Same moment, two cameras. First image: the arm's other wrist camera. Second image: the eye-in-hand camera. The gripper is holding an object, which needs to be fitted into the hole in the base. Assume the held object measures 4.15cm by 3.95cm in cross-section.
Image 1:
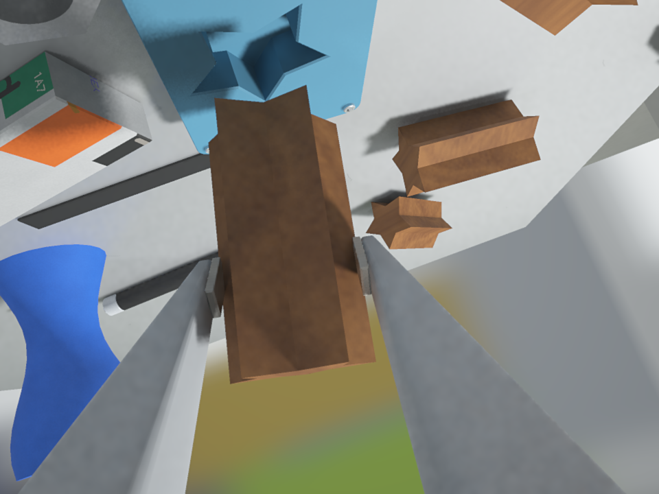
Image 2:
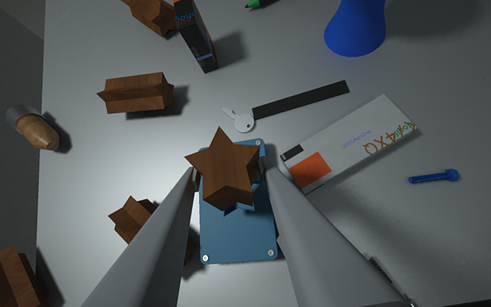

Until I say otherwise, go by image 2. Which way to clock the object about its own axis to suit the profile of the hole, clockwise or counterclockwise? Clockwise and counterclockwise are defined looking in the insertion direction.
Clockwise
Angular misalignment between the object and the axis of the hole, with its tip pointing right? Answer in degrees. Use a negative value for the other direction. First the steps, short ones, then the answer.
Tip at (234, 188)
50 mm back along its center line: (228, 174)
If it were straight, that would be at (214, 174)
The difference has a component of 14.0 px right
At about 1.49 px/mm, that's 14.0 / 1.49 = 9.4 mm
Its rear end leans asin(9.4 / 50) = 11° that way, so its tip points left
So: -11
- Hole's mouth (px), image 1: (258, 61)
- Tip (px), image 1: (269, 122)
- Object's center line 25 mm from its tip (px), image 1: (279, 197)
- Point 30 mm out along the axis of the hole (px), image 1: (287, 143)
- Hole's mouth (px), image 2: (237, 192)
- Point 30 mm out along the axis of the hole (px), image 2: (228, 187)
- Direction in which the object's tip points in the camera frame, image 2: [0.03, 0.30, 0.95]
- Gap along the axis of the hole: 21.4 mm
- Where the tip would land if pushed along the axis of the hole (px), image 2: (240, 191)
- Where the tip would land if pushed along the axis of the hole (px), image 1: (249, 65)
